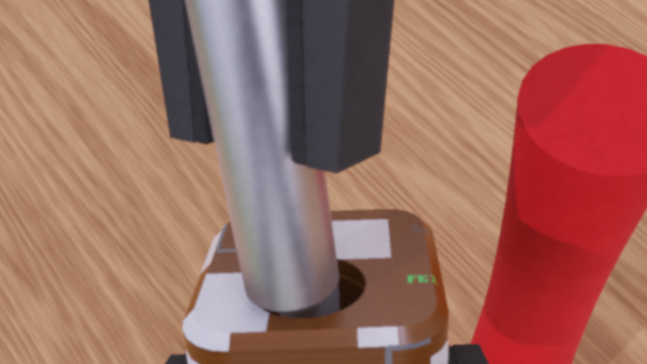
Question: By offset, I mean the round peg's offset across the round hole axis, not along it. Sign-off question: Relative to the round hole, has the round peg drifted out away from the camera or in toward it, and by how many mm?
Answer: In toward the camera, 2.6 mm

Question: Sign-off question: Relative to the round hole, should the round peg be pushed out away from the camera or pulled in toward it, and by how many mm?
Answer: Out away from the camera, 2.6 mm

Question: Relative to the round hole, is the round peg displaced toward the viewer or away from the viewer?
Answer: Toward the viewer

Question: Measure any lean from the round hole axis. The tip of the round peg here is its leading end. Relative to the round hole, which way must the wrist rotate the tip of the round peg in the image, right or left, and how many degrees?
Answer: Left, 4 degrees

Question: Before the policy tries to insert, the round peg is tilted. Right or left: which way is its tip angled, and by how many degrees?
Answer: Right, 4 degrees

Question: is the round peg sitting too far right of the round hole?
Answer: no

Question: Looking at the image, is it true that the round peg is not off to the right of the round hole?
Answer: Yes

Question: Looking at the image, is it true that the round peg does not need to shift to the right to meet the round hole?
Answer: No

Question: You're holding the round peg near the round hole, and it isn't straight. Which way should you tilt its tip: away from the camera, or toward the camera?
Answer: toward

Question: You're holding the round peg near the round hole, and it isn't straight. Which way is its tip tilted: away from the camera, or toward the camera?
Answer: away
